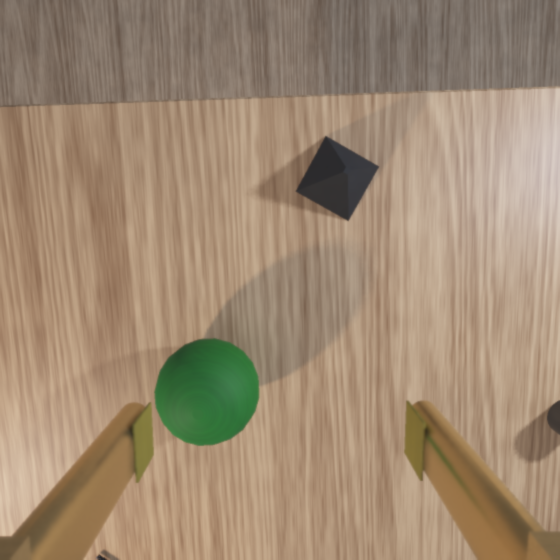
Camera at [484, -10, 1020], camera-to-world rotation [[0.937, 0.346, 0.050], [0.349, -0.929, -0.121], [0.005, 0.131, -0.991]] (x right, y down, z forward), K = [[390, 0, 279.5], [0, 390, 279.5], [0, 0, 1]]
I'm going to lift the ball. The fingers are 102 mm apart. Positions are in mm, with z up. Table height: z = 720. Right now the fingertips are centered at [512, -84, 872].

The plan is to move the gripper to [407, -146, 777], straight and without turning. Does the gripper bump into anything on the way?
Yes

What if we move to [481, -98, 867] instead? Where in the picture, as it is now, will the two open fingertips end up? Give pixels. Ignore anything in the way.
[76, 426] and [320, 424]

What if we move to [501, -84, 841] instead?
[152, 388] and [363, 386]

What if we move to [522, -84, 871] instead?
[177, 436] and [427, 434]

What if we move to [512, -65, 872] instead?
[168, 384] and [424, 382]
